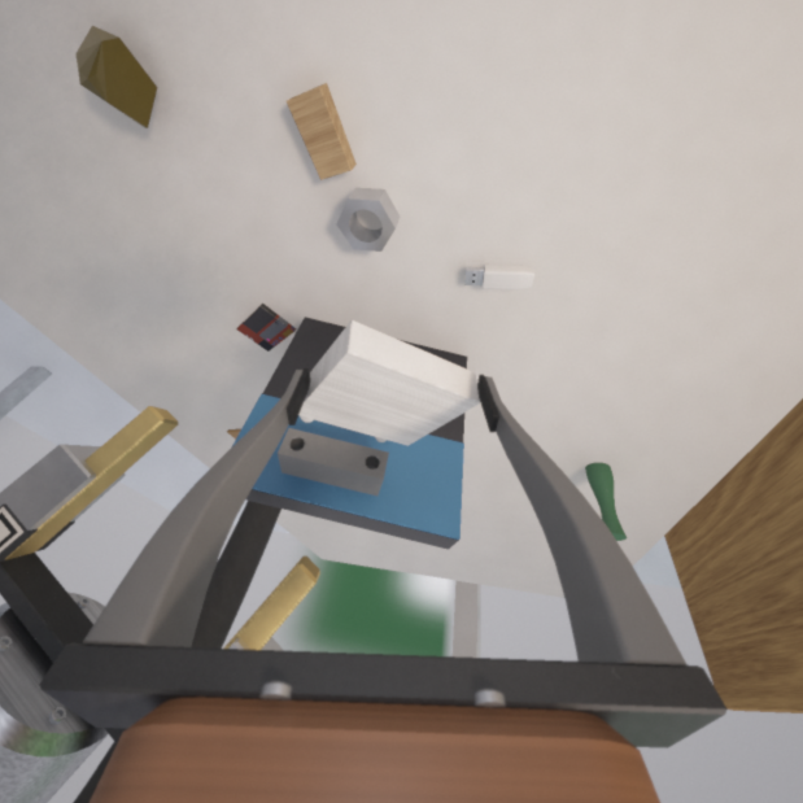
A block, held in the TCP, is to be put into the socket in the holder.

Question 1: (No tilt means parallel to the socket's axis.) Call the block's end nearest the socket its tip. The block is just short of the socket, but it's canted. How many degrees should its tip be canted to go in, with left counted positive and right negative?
-24°

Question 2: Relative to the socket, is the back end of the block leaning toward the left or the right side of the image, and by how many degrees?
Toward the right side, 24 degrees

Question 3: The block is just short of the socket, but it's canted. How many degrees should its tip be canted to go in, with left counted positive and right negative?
-24°

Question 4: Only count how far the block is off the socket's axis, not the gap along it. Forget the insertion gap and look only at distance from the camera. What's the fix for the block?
Move it toward the camera.

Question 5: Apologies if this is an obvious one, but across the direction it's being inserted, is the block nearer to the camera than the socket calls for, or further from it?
further

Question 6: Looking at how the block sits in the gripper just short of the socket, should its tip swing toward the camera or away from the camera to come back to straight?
Its tip should swing 5° toward the camera.

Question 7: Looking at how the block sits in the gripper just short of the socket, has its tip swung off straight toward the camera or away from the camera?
Its tip has swung 5° away from the camera.

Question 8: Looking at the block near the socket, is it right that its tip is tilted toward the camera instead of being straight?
No

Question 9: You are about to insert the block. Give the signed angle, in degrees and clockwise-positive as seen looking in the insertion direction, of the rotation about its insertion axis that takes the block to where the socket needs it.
+11°

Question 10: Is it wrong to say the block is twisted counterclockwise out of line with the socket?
No

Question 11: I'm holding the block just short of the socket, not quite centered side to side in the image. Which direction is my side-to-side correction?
Leftward.

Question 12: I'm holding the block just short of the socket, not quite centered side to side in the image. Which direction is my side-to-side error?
Rightward.

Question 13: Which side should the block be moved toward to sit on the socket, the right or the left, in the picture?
left
